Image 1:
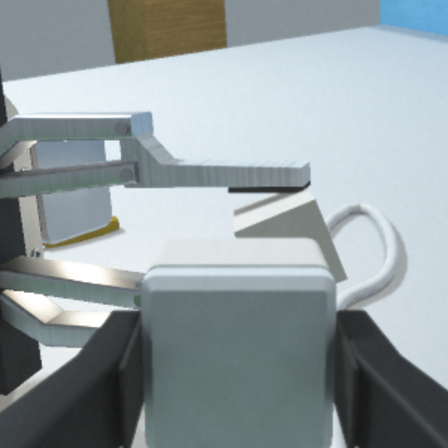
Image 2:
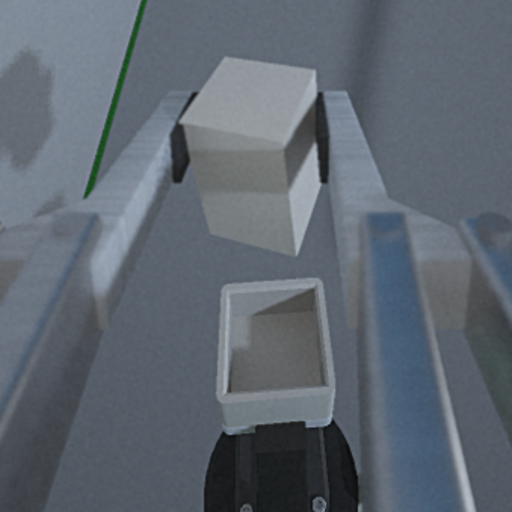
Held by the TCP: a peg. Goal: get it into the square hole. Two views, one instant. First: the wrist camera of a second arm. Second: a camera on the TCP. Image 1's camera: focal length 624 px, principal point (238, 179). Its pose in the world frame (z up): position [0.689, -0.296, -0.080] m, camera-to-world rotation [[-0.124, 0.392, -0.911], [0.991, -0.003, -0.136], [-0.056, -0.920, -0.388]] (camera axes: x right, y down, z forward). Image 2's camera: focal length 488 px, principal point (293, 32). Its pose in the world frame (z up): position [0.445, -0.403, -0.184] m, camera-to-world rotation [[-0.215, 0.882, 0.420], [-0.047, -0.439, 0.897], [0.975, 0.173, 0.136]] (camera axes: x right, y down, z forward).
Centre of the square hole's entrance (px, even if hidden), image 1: (238, 315)
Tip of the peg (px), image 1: (290, 255)
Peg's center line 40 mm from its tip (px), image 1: (280, 228)
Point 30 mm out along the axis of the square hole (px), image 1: (238, 267)
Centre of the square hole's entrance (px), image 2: (274, 334)
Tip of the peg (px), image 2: (268, 206)
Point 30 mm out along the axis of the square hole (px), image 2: (272, 277)
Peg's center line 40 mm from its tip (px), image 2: (250, 95)
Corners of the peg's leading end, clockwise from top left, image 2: (245, 164), (322, 181), (296, 257), (210, 234)
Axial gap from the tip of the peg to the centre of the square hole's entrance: 40.4 mm
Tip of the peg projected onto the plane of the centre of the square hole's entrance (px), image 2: (271, 287)
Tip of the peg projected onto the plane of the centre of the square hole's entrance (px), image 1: (307, 316)
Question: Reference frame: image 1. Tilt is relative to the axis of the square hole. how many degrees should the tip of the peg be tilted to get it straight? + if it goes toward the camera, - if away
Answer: -4°
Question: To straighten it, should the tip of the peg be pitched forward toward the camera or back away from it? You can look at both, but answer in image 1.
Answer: The tip should be pitched back away from the camera.
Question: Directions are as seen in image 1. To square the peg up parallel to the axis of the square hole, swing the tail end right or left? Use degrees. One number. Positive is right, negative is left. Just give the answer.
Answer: 1
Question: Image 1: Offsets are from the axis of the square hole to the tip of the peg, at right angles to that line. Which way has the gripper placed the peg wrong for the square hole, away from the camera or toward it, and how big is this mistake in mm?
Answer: Away from the camera, 2.1 mm.
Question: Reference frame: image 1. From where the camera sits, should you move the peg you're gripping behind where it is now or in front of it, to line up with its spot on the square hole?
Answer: In front
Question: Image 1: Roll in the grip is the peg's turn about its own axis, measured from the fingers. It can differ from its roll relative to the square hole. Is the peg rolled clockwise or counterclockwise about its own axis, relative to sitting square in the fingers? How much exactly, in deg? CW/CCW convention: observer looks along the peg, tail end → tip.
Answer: Clockwise, 18 deg
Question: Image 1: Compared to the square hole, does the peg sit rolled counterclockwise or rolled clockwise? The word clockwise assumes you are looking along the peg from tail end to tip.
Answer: Clockwise
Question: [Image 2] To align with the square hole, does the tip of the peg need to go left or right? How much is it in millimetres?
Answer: Right, 0.2 mm
